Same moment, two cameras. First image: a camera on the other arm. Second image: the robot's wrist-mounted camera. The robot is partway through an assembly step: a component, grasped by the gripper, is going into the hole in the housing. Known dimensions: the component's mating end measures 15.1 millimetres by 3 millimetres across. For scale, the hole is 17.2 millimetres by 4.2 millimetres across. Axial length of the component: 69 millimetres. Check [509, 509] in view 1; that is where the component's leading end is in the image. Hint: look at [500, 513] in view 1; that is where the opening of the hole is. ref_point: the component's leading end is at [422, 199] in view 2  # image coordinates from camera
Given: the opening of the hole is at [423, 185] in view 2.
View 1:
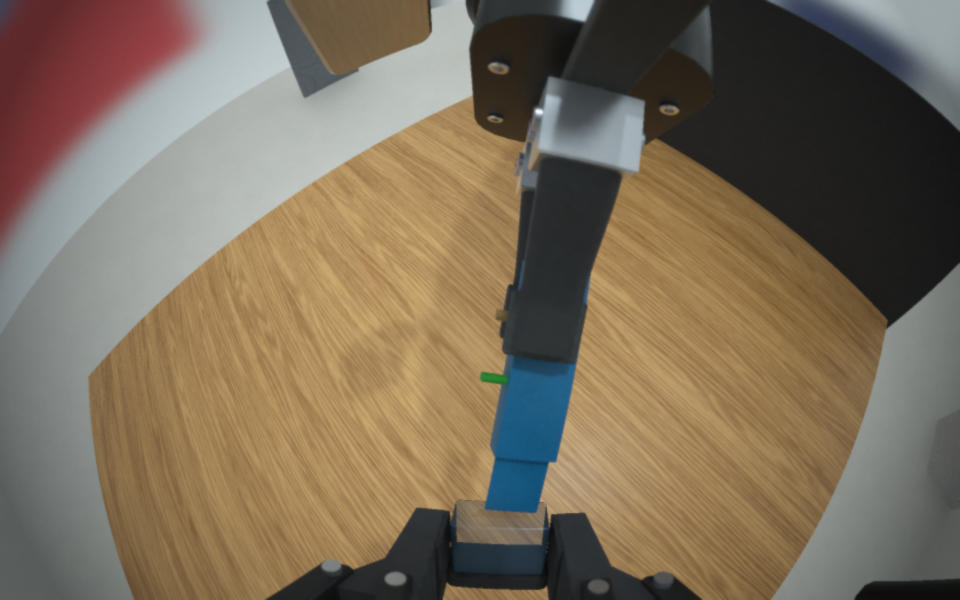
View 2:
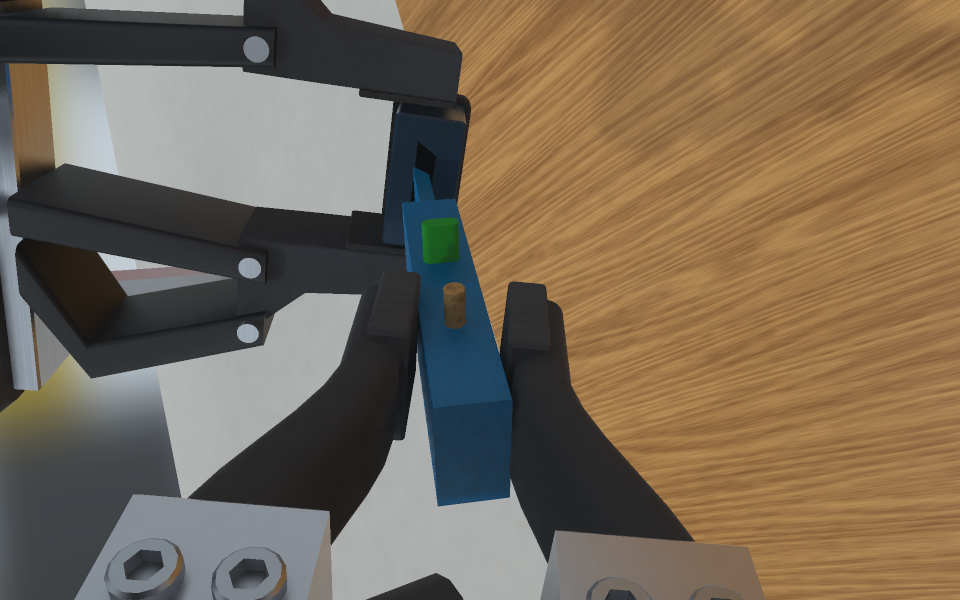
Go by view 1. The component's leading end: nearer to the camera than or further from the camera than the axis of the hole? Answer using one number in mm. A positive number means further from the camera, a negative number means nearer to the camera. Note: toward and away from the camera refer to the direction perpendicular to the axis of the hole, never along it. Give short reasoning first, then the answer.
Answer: View 1: leading end at [509, 509], hole at [500, 513]
View 2: leading end at [422, 199], hole at [423, 185]
Let g be the gap along the axis, d the offset away from view 1's camera, and s the offset to the right in view 1
s ≈ 2.5 mm
In view 1 it looks 1.4 mm out along the axis: 0.81 g + 0.59 d - 0.01 s = 1.4
In view 2 it looks 0.1 mm across the axis (right is positive): 1.0 d - 0.04 s = 0.1
Solving: g = 1.6 mm, d = 0.2 mm
So: 0.2
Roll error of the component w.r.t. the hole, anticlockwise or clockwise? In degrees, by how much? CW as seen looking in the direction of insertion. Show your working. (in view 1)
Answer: Across its leading end, its midline runs from [486, 507] to [532, 510]
Matched to the hole, that would run from [485, 505] to [533, 512]
So it's rolled about 10° anticlockwise
So: Anticlockwise, 10 degrees
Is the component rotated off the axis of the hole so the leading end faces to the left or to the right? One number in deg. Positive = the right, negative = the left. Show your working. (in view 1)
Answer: Leading end at [509, 509]
30 mm back along its center line: [531, 410]
If it were straight, that would be at [514, 413]
The difference has a component of 17.3 px to the right
At about 3.85 px/mm, that's 17.3 / 3.85 = 4.5 mm
Its back end leans asin(4.5 / 30) = 9° that way, so its leading end points to the left
So: -9
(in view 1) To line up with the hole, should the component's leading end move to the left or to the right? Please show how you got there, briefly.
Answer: Leading end at [509, 509], hole at [500, 513]
Gap along the axis ≈ 1.6 mm
Pushed straight in, it lands at [509, 513]
Its miss has a component of 8.9 px to the right
Scale that way ≈ 3.55 px/mm
Offset = 8.9 / 3.55 = 2.5 mm
So: Left
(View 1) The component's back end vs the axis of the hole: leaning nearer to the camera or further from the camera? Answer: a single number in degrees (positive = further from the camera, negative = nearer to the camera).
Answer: 8
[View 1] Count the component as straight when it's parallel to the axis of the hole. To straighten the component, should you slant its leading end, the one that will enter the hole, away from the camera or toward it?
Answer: away
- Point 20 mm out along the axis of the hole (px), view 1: [503, 453]
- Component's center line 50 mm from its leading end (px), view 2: [453, 356]
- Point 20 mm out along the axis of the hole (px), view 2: [419, 216]
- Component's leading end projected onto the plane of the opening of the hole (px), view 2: [422, 197]
